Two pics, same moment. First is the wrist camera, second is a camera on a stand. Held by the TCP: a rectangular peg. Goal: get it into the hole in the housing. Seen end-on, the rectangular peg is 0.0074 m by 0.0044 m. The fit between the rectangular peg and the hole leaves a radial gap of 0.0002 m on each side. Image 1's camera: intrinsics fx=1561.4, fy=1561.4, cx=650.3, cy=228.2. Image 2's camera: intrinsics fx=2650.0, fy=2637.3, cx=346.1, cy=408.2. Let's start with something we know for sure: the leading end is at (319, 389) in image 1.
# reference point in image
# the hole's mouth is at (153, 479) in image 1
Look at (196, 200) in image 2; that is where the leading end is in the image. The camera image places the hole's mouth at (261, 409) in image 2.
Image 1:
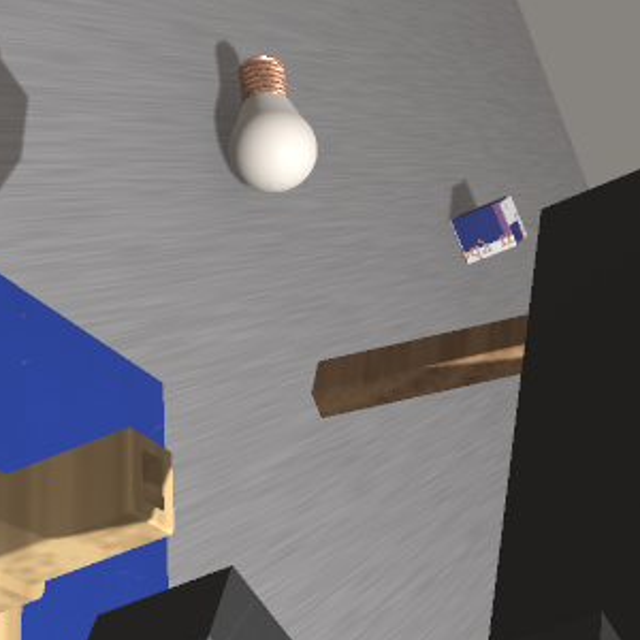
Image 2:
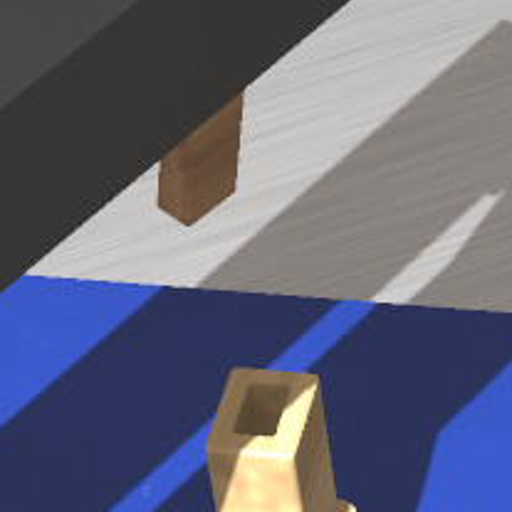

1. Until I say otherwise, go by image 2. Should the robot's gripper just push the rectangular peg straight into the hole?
Not yet. Tilt the rectangular peg's rear end 10° to the left and 6° further from the camera, pivoting on its leading end. Roll it 27° anticlockwise, as seen from its rear end. Shift the rectangular peg 3.0 mm to the right and 2.8 mm nearer to the camera. Then guide it straight in.
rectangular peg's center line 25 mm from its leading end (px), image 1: (505, 348)
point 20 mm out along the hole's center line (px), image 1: (282, 431)
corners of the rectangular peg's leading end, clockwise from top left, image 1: (317, 360), (327, 387), (321, 419), (310, 392)
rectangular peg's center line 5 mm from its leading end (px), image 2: (198, 164)
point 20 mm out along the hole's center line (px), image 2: (238, 271)
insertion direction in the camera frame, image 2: [0.10, 0.70, 0.70]
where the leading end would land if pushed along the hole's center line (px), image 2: (231, 396)
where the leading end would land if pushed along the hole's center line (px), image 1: (135, 459)
